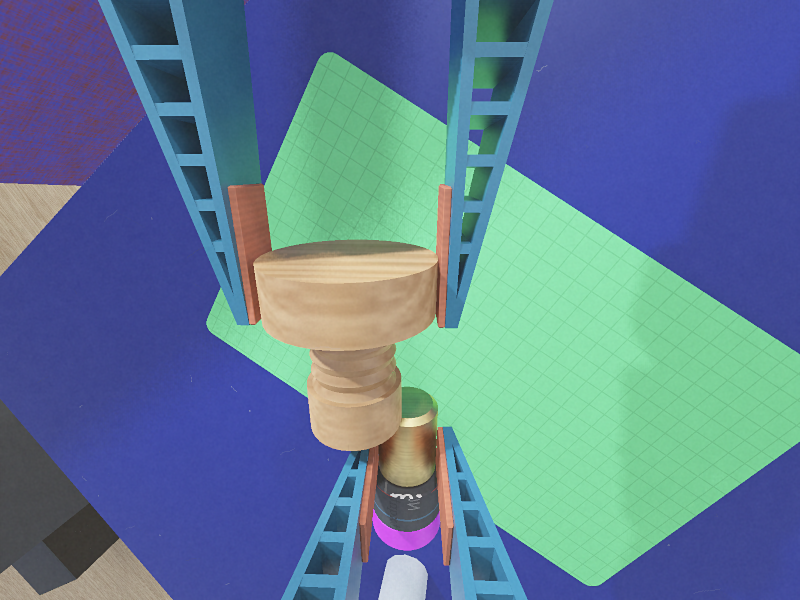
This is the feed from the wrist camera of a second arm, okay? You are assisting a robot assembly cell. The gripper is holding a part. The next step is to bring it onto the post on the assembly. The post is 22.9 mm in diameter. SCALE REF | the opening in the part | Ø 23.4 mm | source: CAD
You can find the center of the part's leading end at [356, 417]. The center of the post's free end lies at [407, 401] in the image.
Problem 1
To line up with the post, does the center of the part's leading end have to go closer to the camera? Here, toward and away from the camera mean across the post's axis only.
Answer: No
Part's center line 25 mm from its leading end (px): [353, 354]
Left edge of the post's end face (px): [382, 402]
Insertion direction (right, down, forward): [0.00, 0.94, 0.34]
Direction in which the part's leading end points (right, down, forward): [0.00, 0.94, 0.34]
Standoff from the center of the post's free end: 0.8 mm
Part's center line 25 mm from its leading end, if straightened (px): [353, 354]
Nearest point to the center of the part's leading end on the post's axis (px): [407, 399]
